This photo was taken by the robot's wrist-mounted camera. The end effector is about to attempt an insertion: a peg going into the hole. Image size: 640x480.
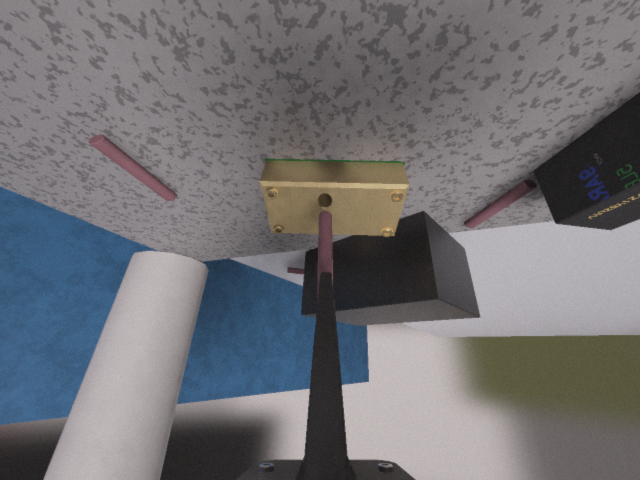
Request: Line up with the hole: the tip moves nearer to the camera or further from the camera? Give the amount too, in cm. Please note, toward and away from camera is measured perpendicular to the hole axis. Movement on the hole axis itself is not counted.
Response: further, 0.08 cm
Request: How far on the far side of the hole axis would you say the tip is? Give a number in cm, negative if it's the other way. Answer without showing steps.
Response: -0.08
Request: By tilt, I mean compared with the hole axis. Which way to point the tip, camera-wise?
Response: Away from the camera.
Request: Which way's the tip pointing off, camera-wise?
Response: Toward the camera.
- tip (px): (325, 215)
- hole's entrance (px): (325, 201)
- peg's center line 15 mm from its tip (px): (325, 242)
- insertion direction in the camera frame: [0.03, -0.74, 0.68]
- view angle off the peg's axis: 52°
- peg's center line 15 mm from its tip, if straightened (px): (324, 239)
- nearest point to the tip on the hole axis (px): (324, 216)
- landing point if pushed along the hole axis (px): (326, 199)
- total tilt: 9°
